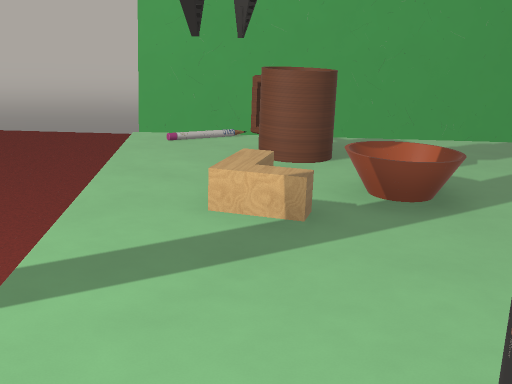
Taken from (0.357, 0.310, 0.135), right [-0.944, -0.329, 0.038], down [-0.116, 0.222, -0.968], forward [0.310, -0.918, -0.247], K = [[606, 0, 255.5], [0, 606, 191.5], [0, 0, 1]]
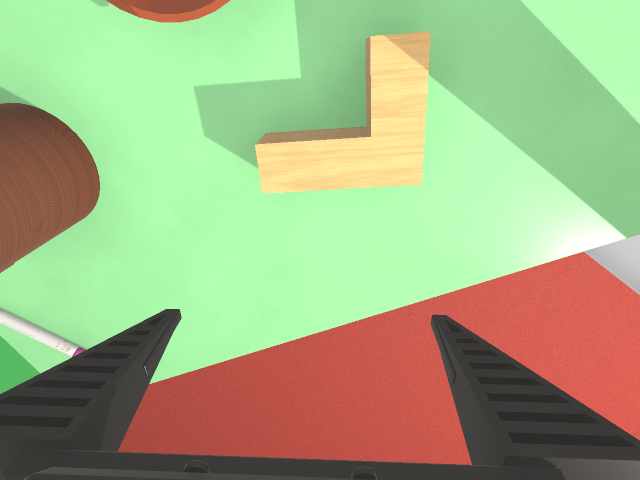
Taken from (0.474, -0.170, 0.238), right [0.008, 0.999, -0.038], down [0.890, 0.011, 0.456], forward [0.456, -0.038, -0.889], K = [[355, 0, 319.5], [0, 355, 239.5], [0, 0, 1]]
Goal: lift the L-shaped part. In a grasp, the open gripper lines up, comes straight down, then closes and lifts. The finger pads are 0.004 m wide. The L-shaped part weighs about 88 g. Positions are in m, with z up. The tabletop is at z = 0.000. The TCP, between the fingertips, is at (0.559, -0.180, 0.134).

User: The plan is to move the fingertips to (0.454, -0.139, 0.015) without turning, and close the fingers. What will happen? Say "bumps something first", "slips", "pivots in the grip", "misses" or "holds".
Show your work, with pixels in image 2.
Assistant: Open fingertips: (305, 15) and (482, 14)
Their height above the table: 0.015 m
Way in: clear.
Between the pads: nothing. They close 0.006 m to the side of it.
Answer: misses

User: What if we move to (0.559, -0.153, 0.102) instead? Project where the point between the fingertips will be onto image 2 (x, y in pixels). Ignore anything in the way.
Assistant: (370, 271)

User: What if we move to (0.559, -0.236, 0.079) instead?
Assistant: (203, 245)

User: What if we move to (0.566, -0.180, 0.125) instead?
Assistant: (306, 316)

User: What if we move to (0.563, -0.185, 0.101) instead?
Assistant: (298, 274)
